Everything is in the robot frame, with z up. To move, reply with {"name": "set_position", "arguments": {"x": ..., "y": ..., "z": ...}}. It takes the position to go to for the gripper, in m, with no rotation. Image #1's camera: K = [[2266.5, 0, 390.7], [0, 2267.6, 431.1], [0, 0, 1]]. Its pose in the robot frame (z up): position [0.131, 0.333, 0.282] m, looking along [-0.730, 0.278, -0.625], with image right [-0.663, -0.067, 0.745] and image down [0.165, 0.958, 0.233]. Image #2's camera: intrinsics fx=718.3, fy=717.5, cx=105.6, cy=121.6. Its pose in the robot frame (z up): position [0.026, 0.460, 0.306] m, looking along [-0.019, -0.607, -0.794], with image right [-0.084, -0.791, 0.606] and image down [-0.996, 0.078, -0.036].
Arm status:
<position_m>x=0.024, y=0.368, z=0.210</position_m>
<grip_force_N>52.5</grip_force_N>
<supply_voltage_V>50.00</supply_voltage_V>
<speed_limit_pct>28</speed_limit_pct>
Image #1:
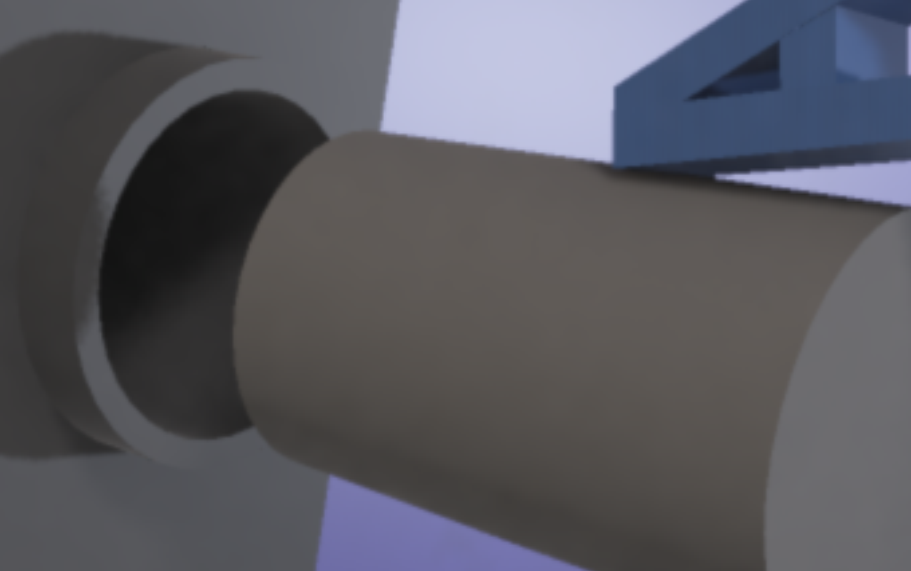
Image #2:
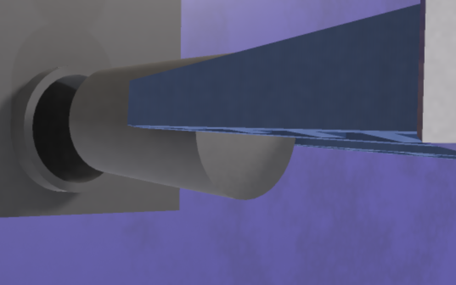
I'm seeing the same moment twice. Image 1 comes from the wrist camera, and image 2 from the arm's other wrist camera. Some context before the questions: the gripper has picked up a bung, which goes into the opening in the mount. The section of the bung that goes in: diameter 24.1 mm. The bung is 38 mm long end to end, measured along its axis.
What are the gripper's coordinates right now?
x=0.024, y=0.368, z=0.210
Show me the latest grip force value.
52.5 N
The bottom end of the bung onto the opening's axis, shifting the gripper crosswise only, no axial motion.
{"name": "set_position", "arguments": {"x": 0.023, "y": 0.368, "z": 0.210}}
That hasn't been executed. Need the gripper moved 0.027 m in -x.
{"name": "set_position", "arguments": {"x": -0.003, "y": 0.368, "z": 0.210}}
